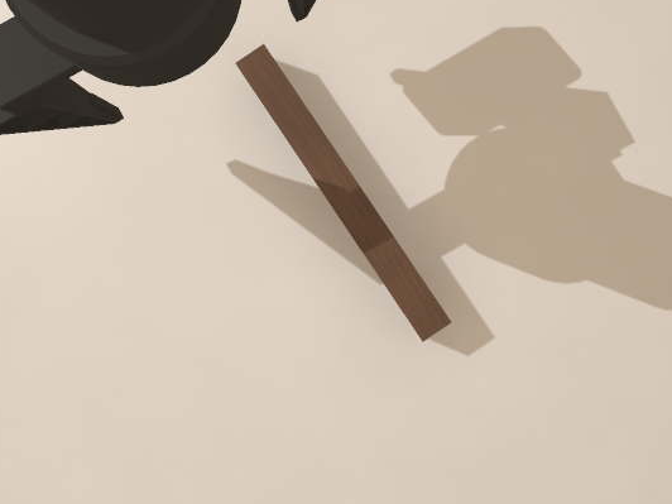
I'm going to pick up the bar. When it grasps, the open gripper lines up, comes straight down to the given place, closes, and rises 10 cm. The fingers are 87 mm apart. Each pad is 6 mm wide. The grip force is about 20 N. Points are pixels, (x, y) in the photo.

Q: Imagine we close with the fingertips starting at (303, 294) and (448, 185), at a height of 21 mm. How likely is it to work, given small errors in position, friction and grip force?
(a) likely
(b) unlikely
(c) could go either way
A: a
